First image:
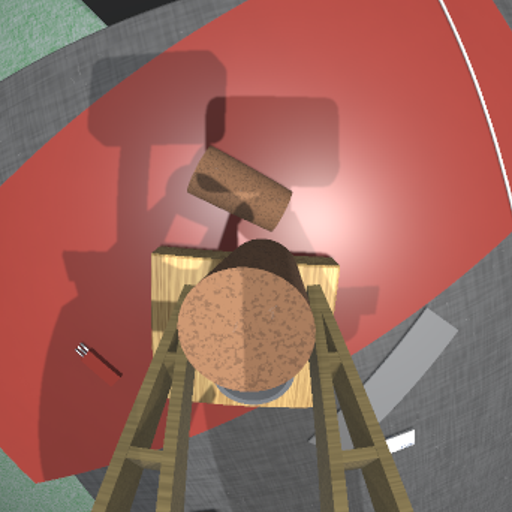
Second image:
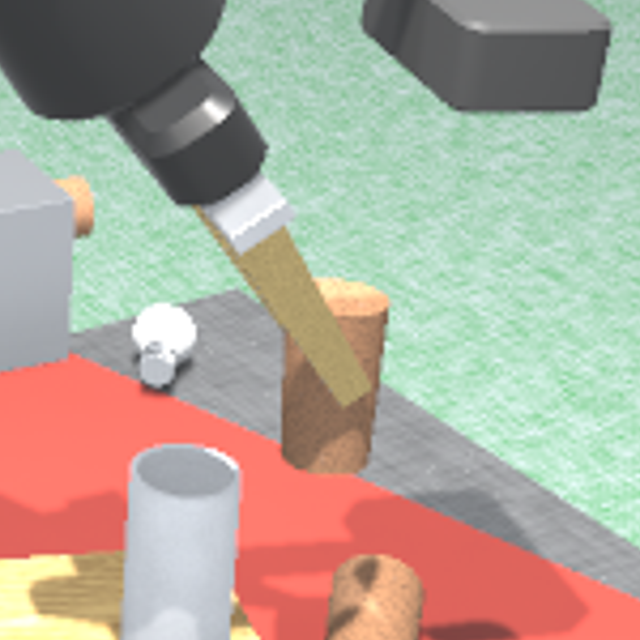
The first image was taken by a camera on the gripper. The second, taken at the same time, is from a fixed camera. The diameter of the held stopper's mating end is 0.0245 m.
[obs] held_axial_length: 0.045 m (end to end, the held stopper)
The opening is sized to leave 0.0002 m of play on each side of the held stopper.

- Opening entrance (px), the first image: [253, 373]
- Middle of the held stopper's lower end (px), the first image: [261, 274]
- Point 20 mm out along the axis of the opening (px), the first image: [253, 408]
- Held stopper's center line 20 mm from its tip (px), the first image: [256, 293]
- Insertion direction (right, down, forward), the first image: [0.00, -0.08, 1.00]
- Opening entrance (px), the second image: [185, 471]
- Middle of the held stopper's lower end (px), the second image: [324, 457]
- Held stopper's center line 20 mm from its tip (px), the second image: [330, 387]
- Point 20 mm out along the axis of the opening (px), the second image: [189, 405]
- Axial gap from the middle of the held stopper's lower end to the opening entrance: 1 mm
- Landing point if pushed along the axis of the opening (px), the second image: [323, 461]
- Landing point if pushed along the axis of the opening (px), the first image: [261, 273]
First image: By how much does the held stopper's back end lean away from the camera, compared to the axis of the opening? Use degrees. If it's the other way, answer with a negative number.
-2
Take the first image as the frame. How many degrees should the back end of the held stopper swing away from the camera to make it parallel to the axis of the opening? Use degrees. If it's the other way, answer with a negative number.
2
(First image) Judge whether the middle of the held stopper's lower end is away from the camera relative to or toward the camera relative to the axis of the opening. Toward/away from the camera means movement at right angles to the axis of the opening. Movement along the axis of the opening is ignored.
Toward
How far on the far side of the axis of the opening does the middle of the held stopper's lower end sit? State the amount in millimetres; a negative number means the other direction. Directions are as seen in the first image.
-37
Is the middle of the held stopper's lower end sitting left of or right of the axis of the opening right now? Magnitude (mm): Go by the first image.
4 mm right
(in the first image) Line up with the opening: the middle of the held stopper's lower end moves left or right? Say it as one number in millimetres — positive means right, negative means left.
-4
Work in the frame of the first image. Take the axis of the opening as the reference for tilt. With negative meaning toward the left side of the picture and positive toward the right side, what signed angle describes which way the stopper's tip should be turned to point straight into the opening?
-5°
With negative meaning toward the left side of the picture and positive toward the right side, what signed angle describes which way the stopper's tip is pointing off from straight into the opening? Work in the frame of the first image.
+5°
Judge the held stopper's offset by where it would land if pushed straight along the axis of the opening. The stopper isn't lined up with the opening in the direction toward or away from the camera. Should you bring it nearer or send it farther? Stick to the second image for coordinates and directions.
Nearer
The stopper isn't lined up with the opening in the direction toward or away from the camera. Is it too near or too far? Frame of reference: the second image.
Too far
